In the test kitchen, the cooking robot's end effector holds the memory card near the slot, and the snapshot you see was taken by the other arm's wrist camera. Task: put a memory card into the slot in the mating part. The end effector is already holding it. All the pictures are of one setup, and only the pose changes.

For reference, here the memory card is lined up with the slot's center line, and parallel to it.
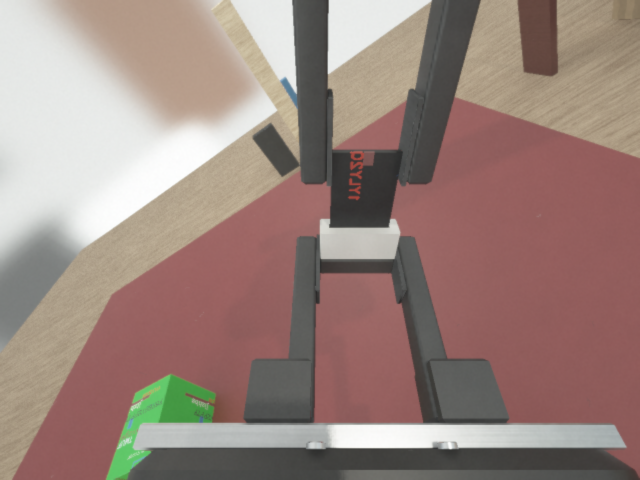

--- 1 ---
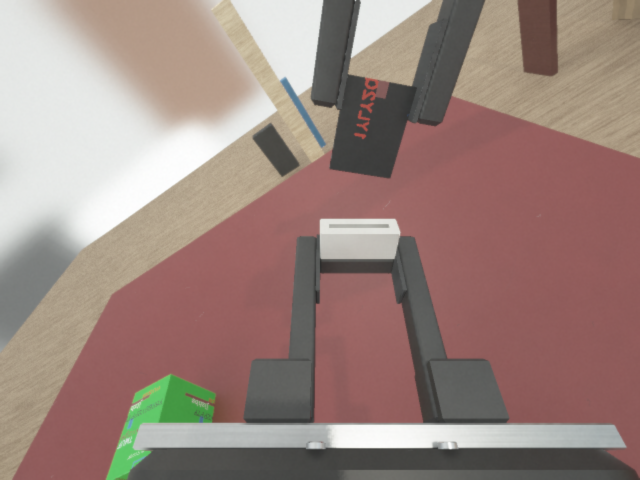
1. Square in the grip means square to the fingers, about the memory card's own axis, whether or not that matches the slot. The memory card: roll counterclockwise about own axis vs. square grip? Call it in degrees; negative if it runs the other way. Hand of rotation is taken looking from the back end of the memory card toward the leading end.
0
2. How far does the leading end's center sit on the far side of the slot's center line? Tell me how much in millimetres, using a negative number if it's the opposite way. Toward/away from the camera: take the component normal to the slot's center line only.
7.2

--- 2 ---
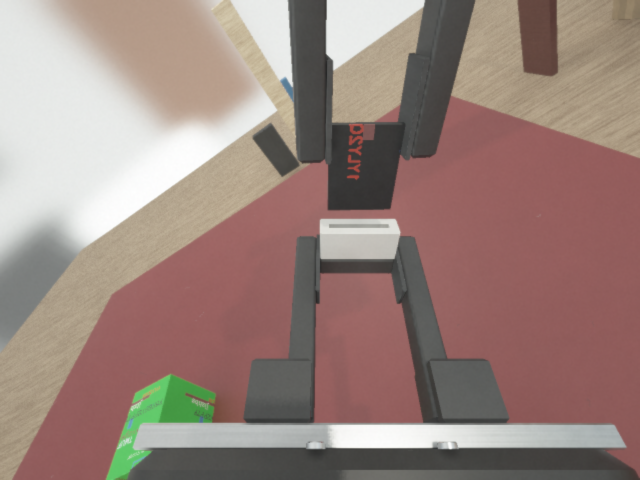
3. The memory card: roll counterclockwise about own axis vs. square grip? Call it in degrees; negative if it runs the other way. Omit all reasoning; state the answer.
-5
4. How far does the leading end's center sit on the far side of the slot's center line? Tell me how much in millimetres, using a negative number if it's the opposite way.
-2.1

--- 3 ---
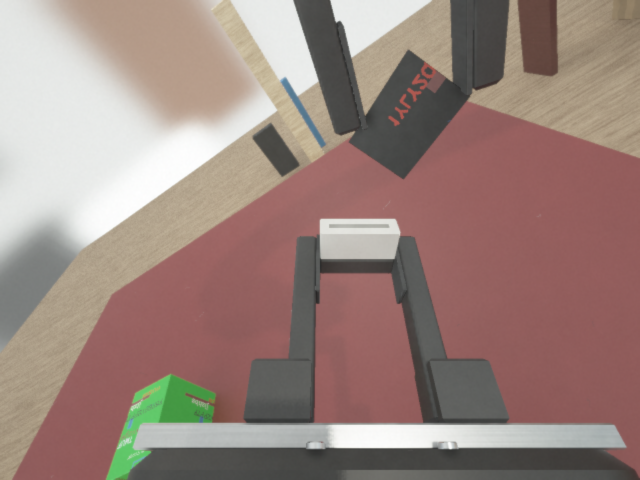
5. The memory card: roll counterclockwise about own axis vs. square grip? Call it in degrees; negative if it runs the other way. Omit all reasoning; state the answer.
-7
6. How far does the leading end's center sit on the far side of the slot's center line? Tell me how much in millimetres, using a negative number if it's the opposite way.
3.8

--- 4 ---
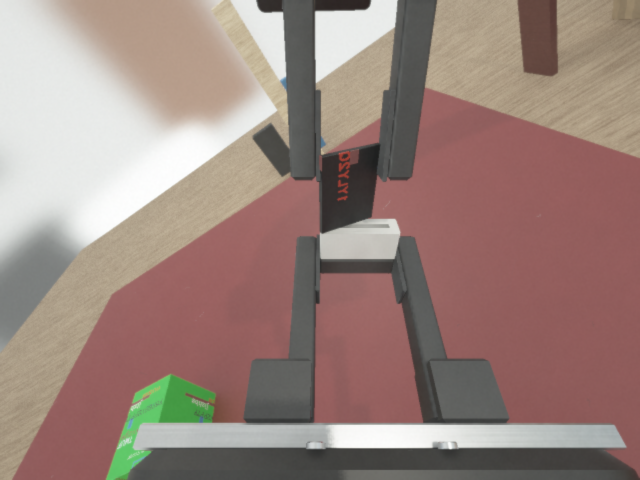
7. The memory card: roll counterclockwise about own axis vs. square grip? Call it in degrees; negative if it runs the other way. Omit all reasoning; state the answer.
28
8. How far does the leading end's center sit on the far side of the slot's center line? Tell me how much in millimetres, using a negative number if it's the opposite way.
0.2

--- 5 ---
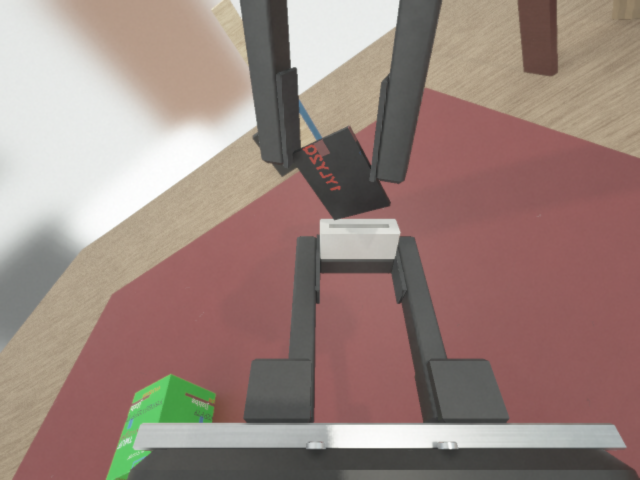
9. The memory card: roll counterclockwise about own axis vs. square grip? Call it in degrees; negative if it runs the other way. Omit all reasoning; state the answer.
3
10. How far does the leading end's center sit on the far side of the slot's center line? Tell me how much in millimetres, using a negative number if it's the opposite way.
-3.0
